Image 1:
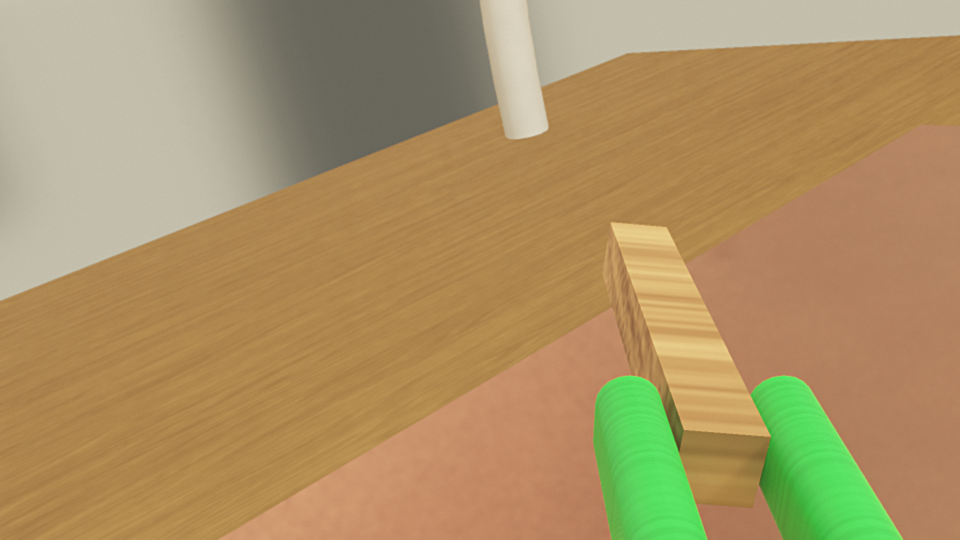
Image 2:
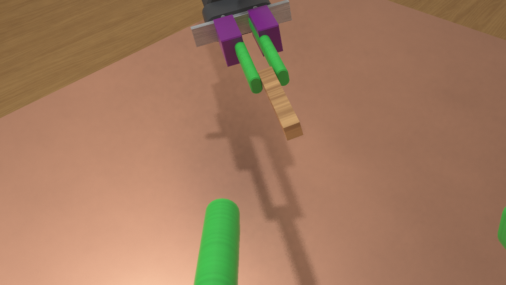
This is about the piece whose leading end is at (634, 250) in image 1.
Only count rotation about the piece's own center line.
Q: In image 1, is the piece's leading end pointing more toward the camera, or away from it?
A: Away
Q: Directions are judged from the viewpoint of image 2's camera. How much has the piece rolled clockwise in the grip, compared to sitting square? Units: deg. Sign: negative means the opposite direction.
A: -5.3
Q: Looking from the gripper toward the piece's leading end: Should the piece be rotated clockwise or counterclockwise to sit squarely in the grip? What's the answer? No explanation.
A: Counterclockwise
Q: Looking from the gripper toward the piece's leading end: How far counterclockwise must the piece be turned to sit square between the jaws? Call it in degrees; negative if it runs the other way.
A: +5.3
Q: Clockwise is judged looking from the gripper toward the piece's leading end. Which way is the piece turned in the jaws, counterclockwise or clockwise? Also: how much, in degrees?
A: Clockwise, 5.3 deg
